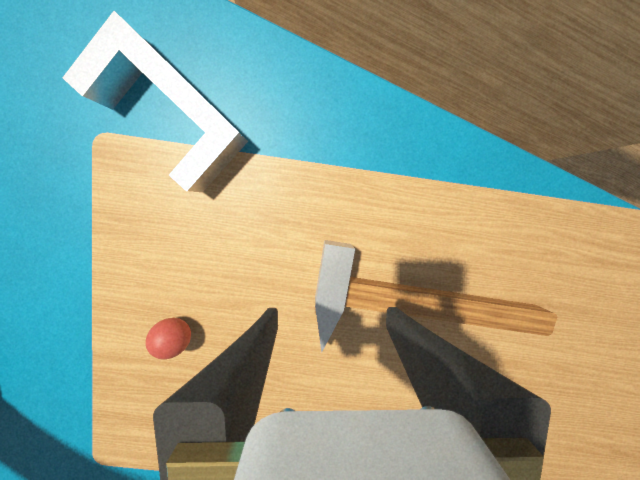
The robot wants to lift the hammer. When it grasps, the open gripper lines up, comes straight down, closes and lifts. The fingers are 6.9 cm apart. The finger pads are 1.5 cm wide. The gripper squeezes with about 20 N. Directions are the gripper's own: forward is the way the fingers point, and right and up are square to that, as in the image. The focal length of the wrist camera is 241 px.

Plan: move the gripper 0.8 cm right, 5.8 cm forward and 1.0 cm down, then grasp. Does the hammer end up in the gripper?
No.
